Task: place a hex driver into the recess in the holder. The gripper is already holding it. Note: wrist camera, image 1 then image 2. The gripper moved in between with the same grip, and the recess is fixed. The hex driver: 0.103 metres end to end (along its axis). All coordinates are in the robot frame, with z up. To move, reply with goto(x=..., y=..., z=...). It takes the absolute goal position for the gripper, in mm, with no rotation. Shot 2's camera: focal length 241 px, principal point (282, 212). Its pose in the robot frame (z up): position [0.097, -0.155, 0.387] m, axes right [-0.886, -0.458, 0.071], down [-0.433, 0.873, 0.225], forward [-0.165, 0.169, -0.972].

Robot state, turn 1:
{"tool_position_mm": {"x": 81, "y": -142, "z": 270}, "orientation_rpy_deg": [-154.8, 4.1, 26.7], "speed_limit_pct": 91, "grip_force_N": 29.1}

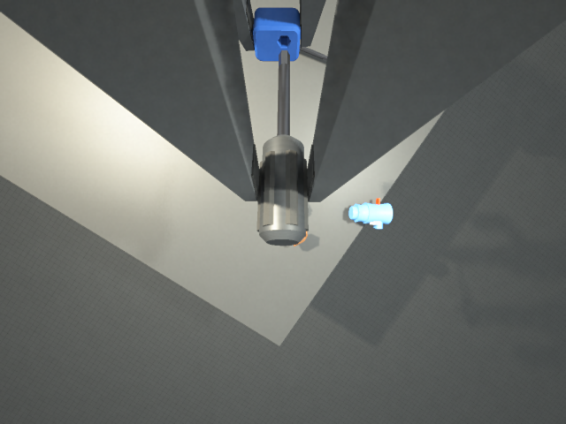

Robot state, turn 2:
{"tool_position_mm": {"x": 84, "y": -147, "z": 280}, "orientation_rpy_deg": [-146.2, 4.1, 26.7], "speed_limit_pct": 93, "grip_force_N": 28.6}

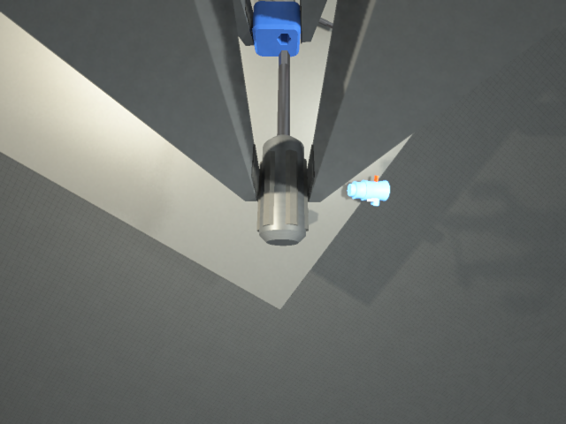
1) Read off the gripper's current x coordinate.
84
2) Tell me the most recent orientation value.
[-146.2, 4.1, 26.7]
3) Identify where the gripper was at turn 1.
{"x": 81, "y": -142, "z": 270}
